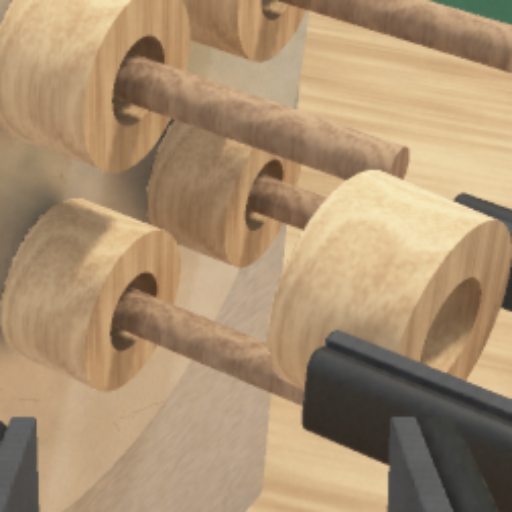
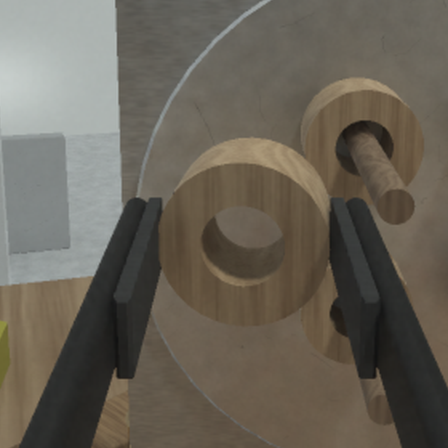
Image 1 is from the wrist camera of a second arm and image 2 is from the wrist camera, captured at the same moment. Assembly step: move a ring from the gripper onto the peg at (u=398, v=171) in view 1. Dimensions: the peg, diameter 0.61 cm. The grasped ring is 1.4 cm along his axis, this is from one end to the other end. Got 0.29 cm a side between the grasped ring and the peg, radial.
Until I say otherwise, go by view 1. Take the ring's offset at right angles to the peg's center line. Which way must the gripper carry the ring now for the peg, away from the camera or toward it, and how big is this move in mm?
Away from the camera, 19.1 mm.

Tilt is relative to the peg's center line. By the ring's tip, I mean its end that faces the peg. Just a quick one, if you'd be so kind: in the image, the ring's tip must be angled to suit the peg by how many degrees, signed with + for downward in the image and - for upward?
+3.5°

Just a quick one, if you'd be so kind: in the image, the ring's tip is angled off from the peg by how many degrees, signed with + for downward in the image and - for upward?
-3.5°

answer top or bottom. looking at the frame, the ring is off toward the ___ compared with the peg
bottom

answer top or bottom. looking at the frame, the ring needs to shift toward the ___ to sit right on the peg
top

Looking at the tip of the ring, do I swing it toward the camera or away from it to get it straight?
Toward
